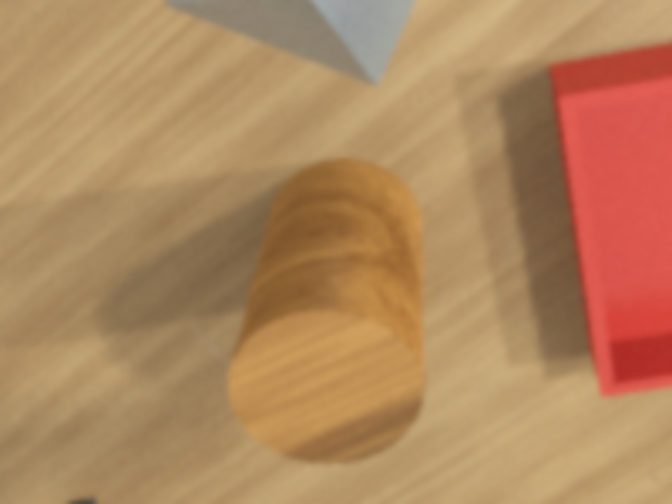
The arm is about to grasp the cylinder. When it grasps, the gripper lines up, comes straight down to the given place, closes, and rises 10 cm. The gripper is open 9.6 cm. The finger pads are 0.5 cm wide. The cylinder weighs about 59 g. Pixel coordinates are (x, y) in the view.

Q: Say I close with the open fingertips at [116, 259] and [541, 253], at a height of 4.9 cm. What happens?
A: It slips out as the fingers close.
